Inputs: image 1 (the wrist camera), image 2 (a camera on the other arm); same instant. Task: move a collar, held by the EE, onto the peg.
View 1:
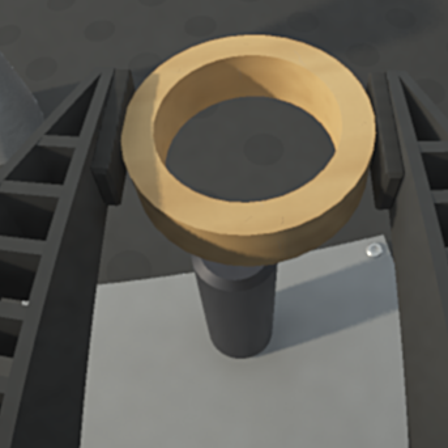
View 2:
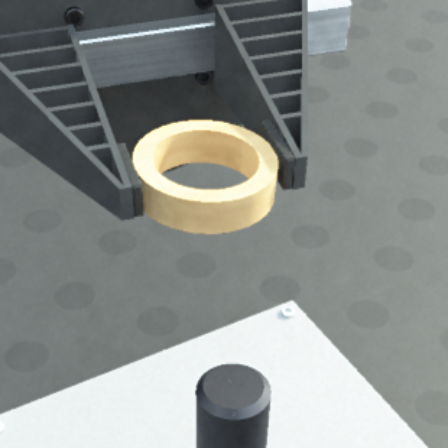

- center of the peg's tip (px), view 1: (234, 248)
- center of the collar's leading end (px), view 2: (204, 191)
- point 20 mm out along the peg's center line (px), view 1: (231, 203)
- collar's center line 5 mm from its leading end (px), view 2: (205, 172)
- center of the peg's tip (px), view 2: (233, 385)
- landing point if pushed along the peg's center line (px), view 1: (252, 301)
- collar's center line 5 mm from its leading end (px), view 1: (248, 138)
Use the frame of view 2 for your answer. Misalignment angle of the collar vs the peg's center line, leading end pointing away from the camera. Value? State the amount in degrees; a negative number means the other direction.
-1
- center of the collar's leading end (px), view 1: (250, 160)
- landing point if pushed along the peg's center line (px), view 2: (203, 354)
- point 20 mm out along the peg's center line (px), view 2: (235, 330)
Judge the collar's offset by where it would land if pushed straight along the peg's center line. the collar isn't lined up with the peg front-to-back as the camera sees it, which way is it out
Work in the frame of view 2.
back, away from the camera
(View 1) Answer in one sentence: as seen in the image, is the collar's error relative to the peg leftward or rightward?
Its error is rightward.
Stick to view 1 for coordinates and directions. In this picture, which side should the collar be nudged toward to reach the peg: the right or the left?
It should be nudged toward the left.
